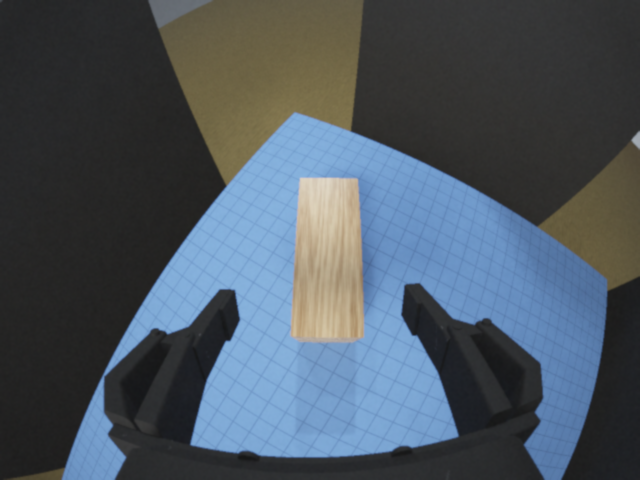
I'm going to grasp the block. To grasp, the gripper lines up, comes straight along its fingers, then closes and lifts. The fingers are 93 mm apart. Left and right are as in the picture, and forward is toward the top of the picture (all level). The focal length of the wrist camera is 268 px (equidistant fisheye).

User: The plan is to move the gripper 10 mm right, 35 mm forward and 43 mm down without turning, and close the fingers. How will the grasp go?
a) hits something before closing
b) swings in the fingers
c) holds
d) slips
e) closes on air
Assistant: e

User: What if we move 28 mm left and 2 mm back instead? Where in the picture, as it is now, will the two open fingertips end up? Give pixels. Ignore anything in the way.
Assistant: (194, 305) and (354, 305)

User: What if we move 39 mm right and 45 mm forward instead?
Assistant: (307, 233) and (449, 230)
